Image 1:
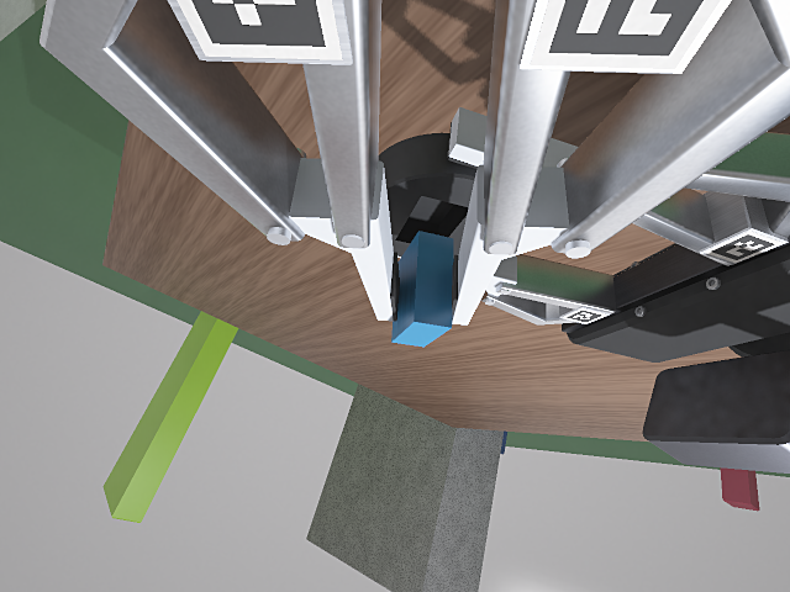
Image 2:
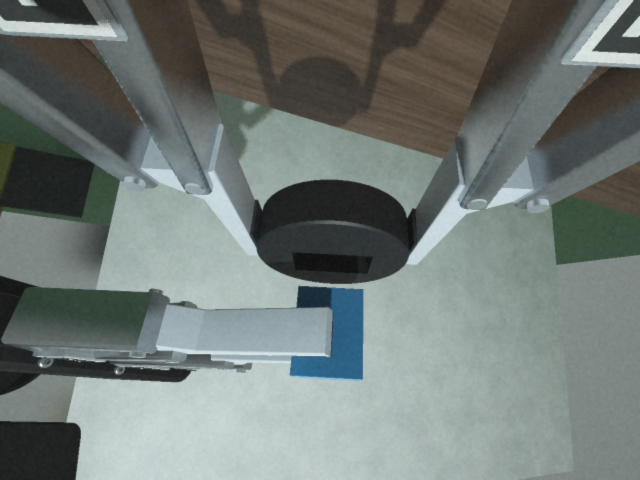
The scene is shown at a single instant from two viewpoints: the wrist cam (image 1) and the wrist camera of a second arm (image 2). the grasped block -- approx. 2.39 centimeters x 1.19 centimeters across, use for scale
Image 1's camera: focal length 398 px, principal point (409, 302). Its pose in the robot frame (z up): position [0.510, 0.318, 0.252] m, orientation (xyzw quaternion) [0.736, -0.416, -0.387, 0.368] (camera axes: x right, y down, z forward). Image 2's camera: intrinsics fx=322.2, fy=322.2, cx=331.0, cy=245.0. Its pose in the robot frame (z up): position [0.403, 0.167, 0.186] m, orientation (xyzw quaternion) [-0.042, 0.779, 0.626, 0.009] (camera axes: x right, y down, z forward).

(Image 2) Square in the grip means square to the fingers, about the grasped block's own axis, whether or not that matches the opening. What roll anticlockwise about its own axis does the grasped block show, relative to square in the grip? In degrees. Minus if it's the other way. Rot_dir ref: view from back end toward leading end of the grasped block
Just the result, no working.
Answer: -19
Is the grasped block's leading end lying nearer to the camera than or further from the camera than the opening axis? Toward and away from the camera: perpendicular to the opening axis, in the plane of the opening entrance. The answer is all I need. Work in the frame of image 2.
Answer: Further
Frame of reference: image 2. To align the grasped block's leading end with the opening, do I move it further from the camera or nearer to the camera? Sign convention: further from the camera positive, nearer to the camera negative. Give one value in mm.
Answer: -2.2
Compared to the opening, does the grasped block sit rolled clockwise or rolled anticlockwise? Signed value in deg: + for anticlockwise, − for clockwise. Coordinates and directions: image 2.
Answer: 0
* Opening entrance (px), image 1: (430, 225)
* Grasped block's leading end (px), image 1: (423, 251)
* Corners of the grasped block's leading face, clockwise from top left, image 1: (419, 230), (453, 238), (427, 268), (397, 262)
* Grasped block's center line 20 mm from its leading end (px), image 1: (421, 304)
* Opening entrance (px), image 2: (331, 263)
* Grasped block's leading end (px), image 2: (330, 292)
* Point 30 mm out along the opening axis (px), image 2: (327, 343)
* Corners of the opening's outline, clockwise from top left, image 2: (291, 252), (373, 256), (367, 273), (295, 270)
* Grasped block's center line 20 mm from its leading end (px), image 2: (327, 346)
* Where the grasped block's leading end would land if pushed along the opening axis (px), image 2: (332, 265)
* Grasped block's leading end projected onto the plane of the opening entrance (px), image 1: (425, 224)
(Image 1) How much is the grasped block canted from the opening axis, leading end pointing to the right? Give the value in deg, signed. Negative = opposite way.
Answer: 0
